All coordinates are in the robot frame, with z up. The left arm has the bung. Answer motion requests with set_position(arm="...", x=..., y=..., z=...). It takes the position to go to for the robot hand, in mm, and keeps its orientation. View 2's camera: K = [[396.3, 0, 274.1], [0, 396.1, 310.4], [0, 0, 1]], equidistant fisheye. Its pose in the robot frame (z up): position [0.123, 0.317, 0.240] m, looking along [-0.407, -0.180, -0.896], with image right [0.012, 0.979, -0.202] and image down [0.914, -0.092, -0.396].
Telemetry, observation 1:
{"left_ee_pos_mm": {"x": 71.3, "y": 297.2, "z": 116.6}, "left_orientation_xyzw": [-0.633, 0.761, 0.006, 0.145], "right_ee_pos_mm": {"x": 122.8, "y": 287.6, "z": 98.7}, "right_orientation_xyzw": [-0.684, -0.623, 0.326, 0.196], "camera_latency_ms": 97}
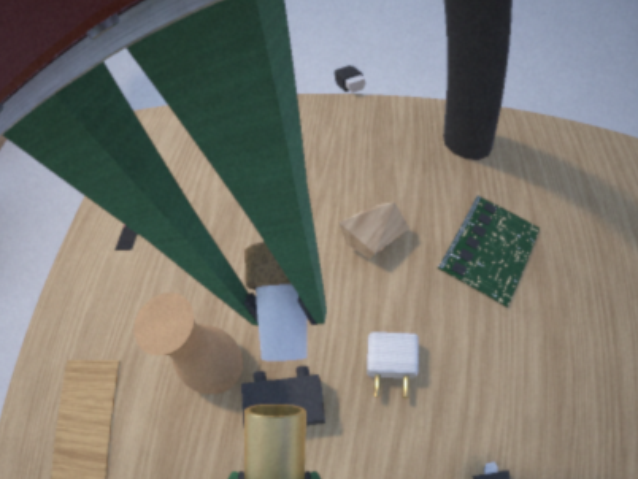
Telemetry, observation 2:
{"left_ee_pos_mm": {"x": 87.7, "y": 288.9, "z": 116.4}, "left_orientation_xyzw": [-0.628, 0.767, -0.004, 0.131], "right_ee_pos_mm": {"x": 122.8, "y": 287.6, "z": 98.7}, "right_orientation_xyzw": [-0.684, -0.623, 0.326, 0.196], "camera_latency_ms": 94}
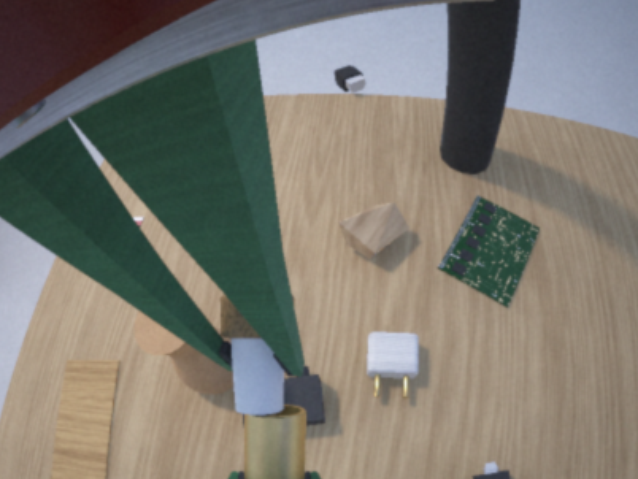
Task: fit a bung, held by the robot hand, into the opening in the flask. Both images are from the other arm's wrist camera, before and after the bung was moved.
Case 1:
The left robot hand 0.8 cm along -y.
set_position(arm="left", x=87.7, y=280.9, z=116.4)
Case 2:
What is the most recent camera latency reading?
94 ms
